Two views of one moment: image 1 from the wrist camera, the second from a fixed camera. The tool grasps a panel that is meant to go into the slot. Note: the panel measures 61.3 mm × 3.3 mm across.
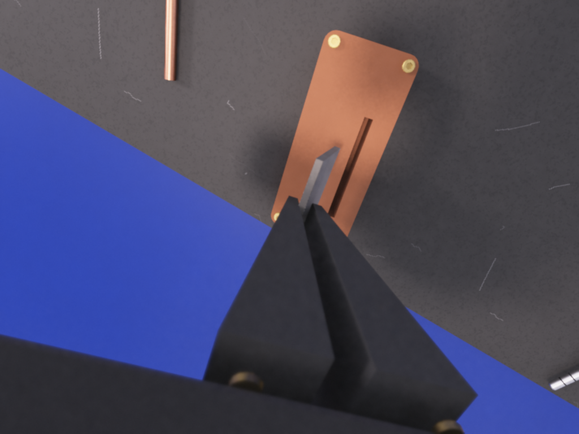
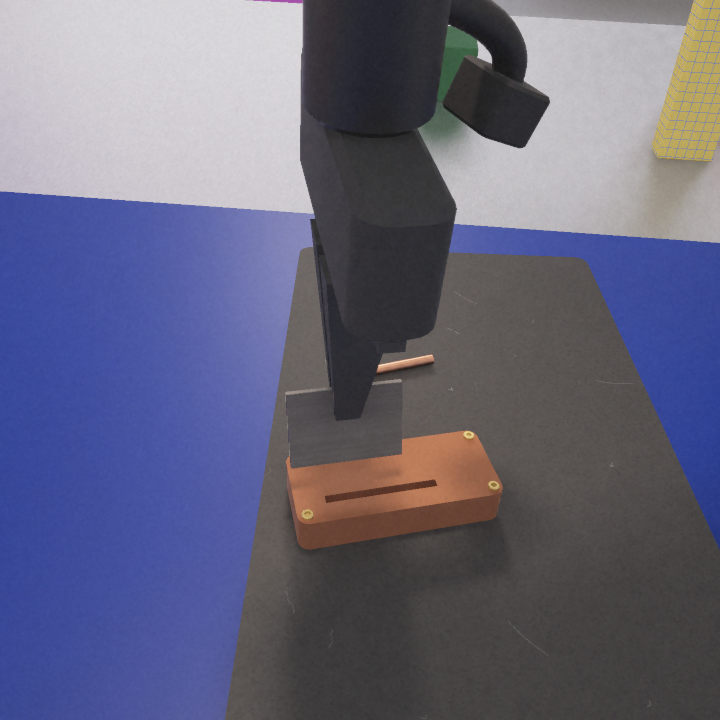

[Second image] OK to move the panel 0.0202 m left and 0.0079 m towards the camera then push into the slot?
No. That move goes the wrong way. Tilt the panel's back end 3° right and 11° towards the camera, pivoting on its leading end. Shift the panel 0.0202 m right and 0.0079 m towards the camera. Then push it straight in.
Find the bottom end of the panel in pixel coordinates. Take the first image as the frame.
(317, 197)
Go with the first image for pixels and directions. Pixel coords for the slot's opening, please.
(348, 170)
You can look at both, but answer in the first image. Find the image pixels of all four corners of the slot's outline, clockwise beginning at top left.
(364, 116), (373, 119), (334, 217), (326, 215)
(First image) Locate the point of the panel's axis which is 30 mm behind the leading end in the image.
(304, 212)
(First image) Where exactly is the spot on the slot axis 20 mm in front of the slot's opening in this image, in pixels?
(350, 179)
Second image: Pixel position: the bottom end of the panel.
(346, 459)
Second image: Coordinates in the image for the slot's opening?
(381, 490)
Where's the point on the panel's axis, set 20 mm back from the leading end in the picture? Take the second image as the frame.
(345, 428)
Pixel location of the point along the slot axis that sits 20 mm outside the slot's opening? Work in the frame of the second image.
(383, 465)
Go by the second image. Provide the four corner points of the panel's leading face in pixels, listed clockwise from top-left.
(290, 465), (400, 451), (401, 454), (291, 468)
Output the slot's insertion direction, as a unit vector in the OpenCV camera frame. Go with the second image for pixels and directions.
[-0.04, 0.79, 0.61]
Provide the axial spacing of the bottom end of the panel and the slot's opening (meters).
0.0144 m
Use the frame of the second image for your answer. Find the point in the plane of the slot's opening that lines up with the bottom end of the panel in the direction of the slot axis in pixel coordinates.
(346, 478)
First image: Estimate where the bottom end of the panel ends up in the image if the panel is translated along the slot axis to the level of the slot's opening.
(318, 189)
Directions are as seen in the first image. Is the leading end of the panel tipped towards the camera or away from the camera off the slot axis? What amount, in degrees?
away, 4°
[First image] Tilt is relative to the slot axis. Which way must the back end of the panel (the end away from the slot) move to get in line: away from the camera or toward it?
Away from the camera
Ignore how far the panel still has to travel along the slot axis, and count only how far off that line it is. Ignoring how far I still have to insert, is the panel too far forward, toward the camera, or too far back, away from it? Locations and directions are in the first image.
It's too far back.
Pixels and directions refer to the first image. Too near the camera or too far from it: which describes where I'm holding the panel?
Too far from it.
